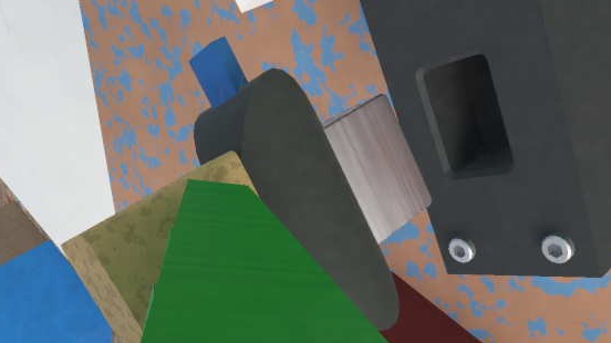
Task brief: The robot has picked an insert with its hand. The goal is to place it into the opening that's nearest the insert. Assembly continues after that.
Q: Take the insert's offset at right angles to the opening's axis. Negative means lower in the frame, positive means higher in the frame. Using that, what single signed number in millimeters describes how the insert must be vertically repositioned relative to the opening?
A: -1.8 mm
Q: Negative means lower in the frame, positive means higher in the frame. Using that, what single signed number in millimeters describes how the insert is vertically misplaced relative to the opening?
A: +1.8 mm
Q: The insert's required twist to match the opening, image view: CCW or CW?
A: CW
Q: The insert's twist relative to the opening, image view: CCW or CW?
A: CCW
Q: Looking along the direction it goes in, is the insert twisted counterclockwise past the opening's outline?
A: Yes.
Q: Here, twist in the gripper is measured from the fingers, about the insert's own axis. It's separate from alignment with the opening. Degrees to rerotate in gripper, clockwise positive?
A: -27°
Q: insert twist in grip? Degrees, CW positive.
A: +27°
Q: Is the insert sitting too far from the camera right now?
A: No
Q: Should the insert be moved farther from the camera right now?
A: Yes
